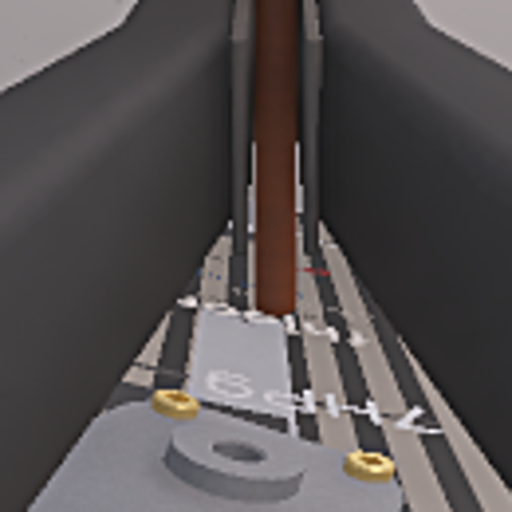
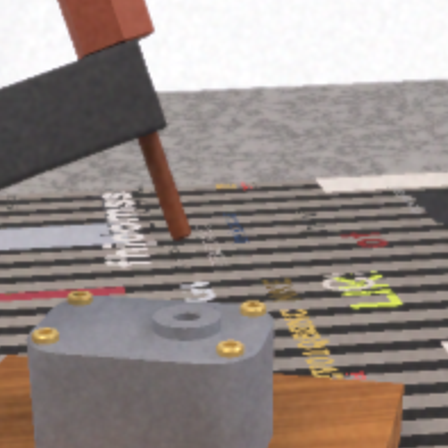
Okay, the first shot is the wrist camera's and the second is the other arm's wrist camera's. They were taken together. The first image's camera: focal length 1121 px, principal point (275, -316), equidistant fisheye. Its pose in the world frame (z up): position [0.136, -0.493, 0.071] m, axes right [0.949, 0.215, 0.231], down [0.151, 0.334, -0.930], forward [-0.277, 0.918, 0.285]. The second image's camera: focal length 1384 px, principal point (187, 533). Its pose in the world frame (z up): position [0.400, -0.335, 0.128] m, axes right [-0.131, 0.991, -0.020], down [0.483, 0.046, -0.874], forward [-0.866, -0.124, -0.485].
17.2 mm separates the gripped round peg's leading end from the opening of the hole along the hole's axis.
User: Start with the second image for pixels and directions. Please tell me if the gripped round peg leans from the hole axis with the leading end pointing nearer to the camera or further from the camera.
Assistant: nearer
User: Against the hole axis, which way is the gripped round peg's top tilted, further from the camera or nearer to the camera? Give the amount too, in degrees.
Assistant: further, 12°
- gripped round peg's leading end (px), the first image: (275, 310)
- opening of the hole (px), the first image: (238, 450)
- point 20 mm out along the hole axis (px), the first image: (281, 285)
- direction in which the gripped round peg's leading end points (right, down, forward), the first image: [0.00, 1.00, 0.00]
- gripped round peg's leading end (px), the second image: (182, 238)
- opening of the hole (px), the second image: (186, 315)
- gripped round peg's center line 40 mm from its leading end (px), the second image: (117, 49)
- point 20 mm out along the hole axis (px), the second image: (184, 225)
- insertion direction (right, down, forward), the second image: [0.02, 0.87, 0.49]
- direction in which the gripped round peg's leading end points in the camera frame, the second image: [0.33, 0.90, 0.28]
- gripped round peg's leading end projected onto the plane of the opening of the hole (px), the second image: (184, 316)
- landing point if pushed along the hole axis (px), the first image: (238, 451)
